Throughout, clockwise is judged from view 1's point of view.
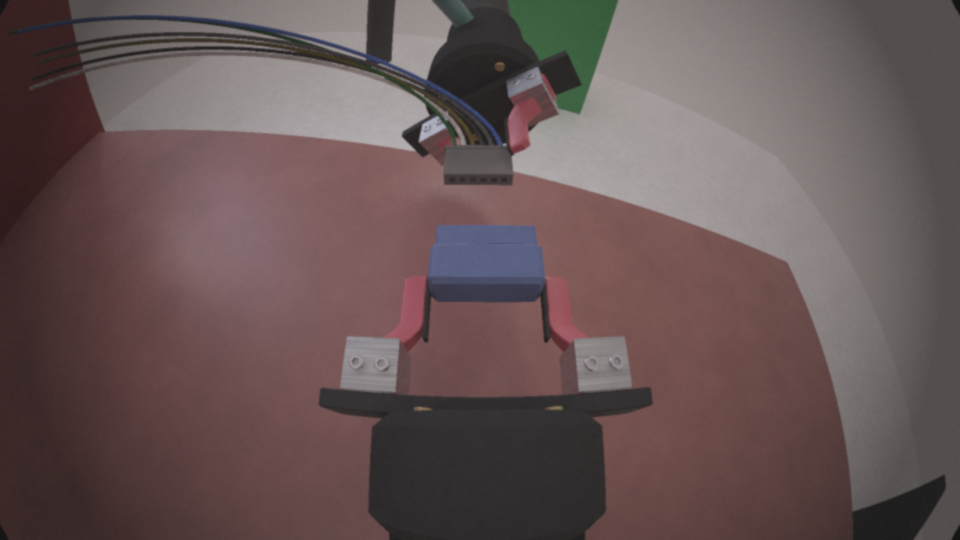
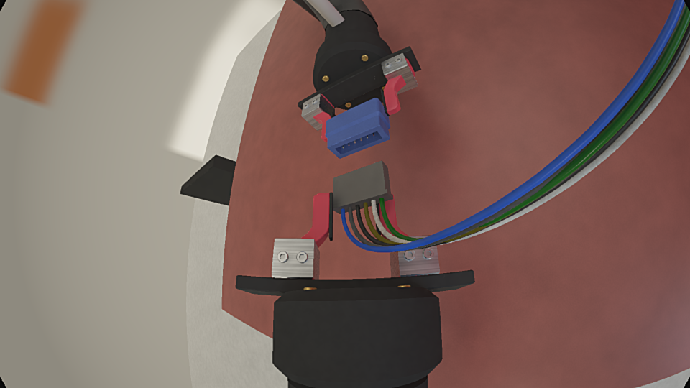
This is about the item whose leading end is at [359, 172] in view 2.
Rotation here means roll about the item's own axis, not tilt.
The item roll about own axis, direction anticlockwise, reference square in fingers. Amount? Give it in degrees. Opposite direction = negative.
-32
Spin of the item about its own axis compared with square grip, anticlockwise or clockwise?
clockwise
